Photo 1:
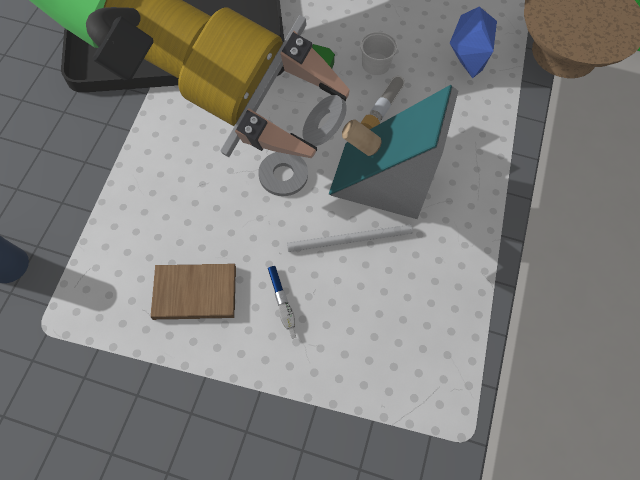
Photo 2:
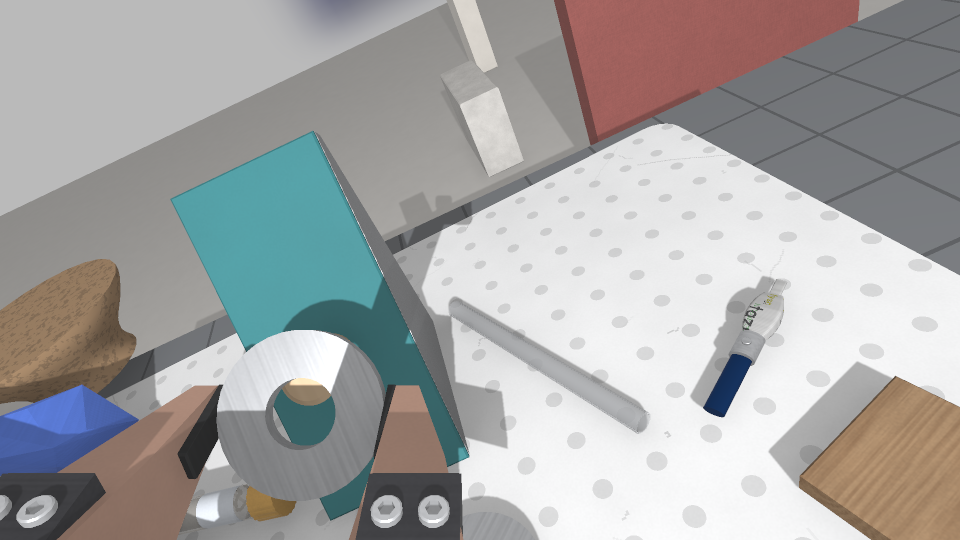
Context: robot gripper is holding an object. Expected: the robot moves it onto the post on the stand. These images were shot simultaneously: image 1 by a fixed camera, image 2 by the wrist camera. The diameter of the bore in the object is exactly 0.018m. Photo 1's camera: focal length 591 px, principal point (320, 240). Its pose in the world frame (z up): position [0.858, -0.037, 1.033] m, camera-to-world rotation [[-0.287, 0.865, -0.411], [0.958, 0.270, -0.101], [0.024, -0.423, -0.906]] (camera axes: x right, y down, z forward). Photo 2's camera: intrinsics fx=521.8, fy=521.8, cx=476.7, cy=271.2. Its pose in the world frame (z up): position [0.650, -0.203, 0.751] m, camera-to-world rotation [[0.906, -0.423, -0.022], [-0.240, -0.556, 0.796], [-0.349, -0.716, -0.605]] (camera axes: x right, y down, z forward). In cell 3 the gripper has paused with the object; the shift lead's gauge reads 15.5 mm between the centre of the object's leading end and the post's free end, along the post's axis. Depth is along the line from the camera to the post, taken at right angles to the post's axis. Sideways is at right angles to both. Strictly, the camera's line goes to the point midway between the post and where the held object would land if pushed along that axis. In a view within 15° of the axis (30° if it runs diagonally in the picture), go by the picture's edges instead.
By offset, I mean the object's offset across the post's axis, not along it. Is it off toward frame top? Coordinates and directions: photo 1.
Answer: No
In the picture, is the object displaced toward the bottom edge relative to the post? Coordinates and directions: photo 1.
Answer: Yes
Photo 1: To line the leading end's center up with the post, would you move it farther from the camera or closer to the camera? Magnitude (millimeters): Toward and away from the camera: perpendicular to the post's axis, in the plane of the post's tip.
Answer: Closer, 3.2 mm
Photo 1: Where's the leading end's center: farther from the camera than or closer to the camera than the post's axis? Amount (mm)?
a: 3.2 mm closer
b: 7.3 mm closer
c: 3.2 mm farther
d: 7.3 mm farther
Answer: c
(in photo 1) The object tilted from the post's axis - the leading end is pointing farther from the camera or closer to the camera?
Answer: Farther
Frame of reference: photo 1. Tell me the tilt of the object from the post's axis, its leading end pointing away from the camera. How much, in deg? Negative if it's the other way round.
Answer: 10
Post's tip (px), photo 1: (347, 127)
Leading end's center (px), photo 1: (326, 122)
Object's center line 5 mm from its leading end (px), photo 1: (321, 118)
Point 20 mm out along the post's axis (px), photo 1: (327, 113)
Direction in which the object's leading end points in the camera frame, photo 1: [0.70, 0.42, 0.58]
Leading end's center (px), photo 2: (306, 410)
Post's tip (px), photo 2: (306, 378)
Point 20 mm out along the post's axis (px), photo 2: (280, 399)
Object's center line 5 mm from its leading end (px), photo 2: (300, 413)
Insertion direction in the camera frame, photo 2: [0.00, -0.06, 1.00]
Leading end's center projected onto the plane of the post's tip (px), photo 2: (323, 393)
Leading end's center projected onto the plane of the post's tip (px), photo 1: (341, 133)
